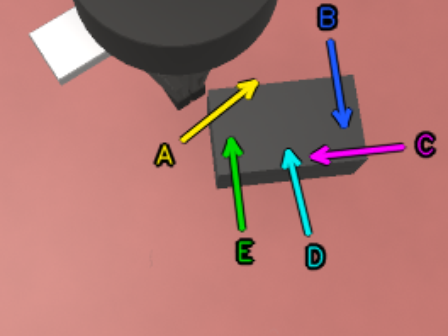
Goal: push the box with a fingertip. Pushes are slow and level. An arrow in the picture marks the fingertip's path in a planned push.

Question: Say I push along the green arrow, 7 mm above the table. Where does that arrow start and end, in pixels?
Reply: From [242, 228] to [231, 140]

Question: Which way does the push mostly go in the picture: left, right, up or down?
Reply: up

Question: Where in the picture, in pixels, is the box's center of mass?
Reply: [283, 133]

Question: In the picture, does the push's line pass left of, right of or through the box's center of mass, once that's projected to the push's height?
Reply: Left of it

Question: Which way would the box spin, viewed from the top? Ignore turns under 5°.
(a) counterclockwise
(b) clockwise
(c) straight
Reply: b
